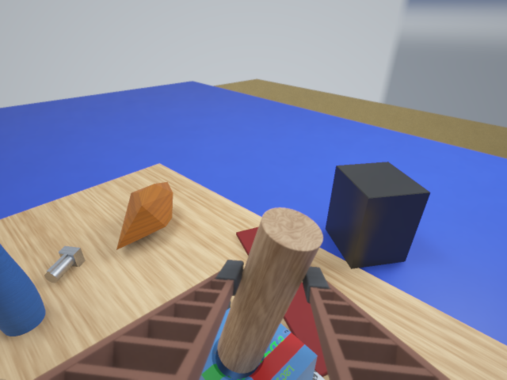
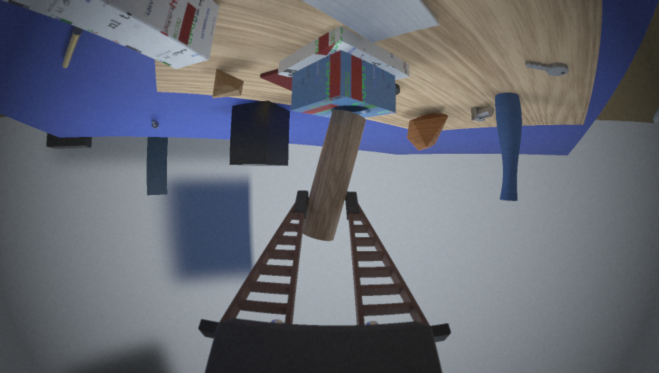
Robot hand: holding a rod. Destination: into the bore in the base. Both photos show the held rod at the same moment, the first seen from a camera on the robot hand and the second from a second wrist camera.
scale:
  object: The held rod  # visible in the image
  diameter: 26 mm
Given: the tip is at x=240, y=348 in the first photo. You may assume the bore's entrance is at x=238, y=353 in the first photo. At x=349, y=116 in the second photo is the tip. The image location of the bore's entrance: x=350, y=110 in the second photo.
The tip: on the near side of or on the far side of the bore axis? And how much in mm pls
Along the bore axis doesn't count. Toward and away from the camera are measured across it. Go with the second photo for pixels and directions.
0 mm

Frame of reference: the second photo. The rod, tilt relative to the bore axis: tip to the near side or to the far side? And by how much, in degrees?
2 deg to the far side

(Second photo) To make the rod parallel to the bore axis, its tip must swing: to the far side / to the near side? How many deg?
2 deg to the near side

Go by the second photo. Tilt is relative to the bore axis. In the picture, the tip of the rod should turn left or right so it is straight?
left

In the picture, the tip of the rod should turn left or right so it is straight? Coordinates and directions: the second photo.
left

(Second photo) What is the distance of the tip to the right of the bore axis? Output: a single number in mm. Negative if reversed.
-1
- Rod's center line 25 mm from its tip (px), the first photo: x=251, y=323
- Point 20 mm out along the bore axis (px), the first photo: x=237, y=331
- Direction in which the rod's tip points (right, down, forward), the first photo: [-0.25, 0.82, 0.52]
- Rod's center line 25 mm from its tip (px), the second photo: x=340, y=148
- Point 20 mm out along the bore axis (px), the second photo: x=350, y=136
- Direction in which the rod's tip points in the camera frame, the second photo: [0.26, -0.96, -0.05]
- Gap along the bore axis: 4 mm
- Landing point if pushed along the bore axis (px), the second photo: x=349, y=110
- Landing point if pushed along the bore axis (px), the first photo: x=240, y=353

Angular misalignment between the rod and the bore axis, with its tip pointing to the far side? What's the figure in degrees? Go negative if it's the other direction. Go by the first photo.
+3
